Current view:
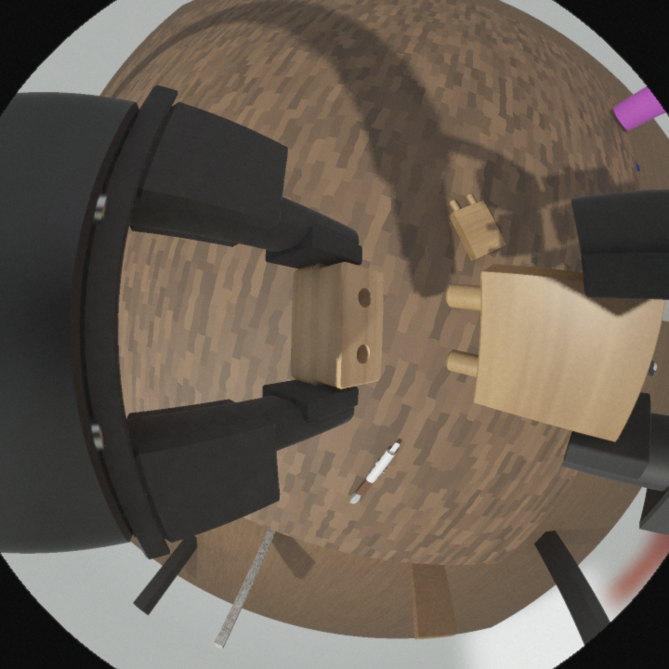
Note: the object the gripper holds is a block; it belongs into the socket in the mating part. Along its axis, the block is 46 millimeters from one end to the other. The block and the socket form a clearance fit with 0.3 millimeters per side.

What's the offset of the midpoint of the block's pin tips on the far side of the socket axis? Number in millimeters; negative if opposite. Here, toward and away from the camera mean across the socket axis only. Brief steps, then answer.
Tip at (450, 328), socket at (364, 325)
Gap along the axis ≈ 25.3 mm
Pushed straight in, it lands at (369, 326)
Its miss has a component of 5.2 px away from the camera
Scale that way ≈ 2.24 px/mm
Offset = 5.2 / 2.24 = 2.3 mm
So: +2.3
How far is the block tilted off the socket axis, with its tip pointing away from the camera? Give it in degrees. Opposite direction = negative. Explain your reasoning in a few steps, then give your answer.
If it were straight, the block would be seen about 68° from end-on
It's seen about 69° from end-on
Its back end leans 69 - 68 = 1° away from the camera, so its tip points toward the camera
So: -1
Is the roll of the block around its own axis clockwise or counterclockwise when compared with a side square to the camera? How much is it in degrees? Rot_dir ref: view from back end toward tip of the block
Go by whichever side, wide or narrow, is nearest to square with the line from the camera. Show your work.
Across its tip, its midline runs from (448, 284) to (449, 368)
Square to the camera, that would run from (455, 284) to (442, 373)
So it's rolled about 24° counterclockwise
So: counterclockwise, 24 degrees
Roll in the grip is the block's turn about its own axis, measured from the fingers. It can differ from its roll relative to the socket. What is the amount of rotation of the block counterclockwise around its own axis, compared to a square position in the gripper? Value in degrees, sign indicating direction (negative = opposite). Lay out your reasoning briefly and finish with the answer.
Across its tip, its midline runs from (448, 284) to (449, 368)
Square in the fingers, that would run from (446, 285) to (451, 365)
So it's rolled about 7° clockwise
So: -7
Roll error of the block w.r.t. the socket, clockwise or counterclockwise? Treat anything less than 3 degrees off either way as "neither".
counterclockwise
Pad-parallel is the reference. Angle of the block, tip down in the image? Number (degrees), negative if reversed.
-11
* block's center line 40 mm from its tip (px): (616, 361)
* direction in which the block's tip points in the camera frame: [-0.66, -0.16, 0.73]
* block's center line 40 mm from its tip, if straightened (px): (619, 337)
